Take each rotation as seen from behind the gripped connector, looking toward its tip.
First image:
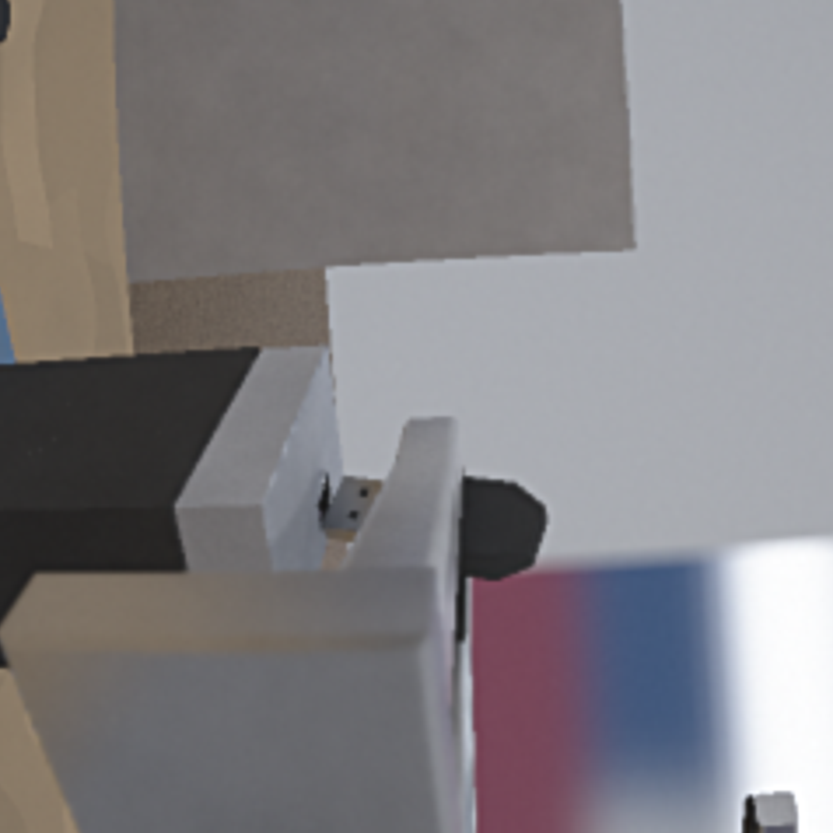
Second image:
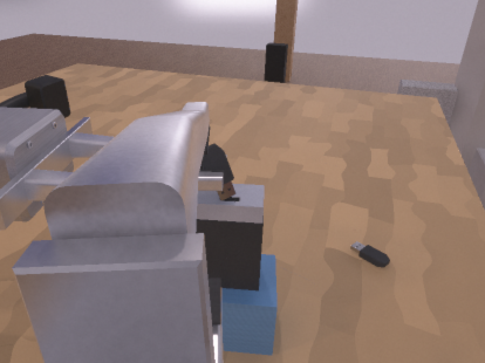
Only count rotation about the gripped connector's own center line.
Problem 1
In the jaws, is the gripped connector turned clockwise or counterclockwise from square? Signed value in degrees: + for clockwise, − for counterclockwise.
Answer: -24
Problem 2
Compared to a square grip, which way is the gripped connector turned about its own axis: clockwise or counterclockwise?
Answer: Counterclockwise
